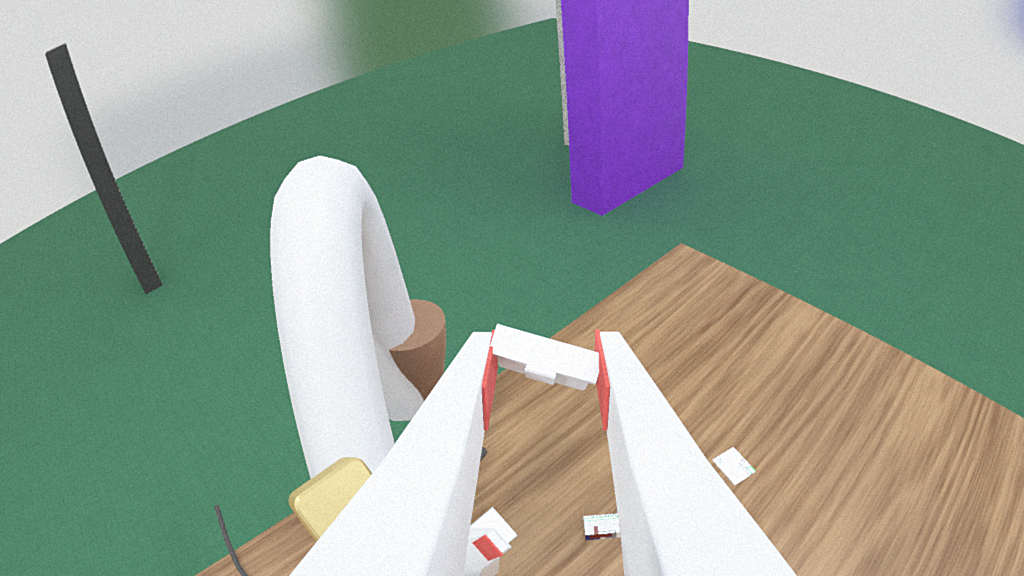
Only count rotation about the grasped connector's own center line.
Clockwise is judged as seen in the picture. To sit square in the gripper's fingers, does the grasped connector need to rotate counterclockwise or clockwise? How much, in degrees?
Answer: counterclockwise, 16°
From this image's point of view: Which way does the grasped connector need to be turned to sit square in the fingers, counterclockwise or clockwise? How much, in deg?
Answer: counterclockwise, 16°
